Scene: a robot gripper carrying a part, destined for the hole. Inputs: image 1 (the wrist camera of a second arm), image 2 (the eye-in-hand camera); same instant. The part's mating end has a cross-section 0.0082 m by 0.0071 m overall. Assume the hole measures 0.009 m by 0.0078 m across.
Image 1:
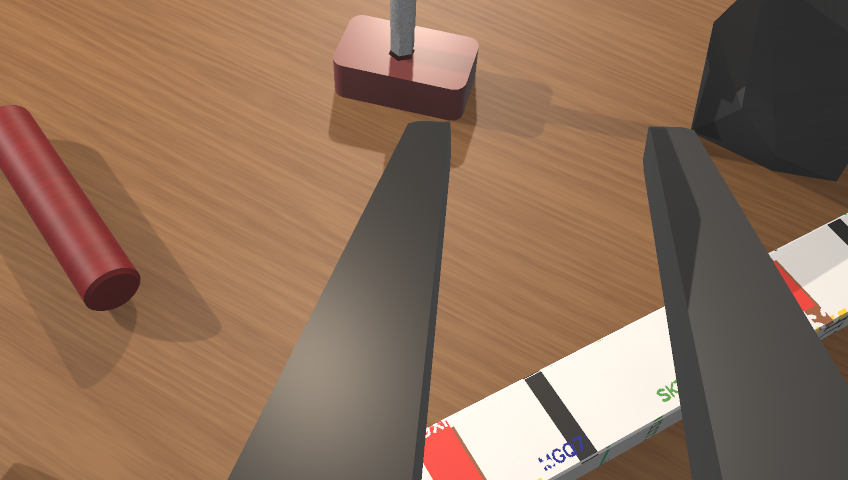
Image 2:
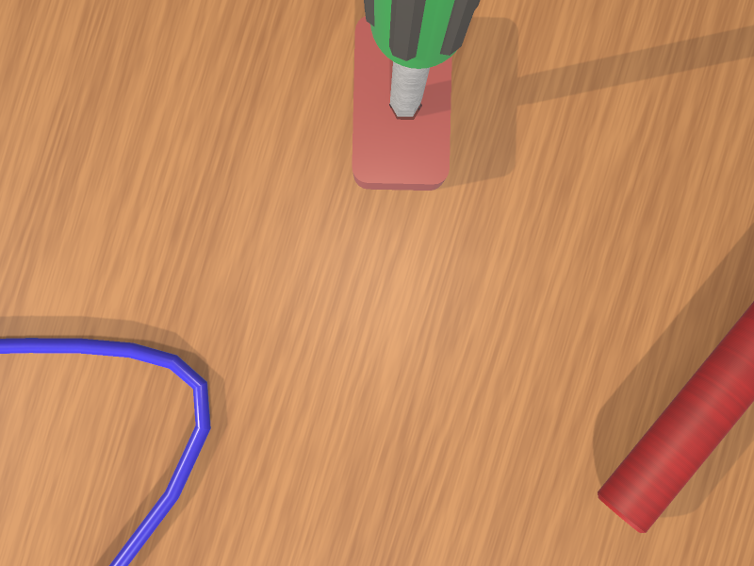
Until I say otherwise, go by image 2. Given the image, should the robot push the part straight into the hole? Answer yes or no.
Yes. It's lined up and straight, so push it straight in.
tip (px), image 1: (402, 49)
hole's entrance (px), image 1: (401, 52)
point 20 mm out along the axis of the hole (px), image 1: (402, 3)
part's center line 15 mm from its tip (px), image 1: (402, 13)
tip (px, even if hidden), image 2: (405, 103)
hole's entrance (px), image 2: (405, 105)
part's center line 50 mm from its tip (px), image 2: (414, 46)
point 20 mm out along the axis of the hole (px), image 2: (408, 86)
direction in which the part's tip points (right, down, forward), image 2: [0.00, 0.00, 1.00]
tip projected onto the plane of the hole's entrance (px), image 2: (404, 104)
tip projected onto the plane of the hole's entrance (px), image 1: (402, 51)
